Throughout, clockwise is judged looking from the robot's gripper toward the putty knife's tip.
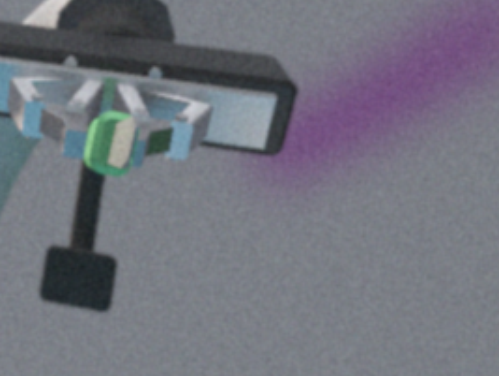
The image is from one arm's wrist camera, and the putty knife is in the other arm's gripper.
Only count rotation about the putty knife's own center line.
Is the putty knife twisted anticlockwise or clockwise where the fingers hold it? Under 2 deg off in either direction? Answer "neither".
Anticlockwise
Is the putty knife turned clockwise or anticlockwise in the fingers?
Anticlockwise
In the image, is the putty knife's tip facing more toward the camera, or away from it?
Toward
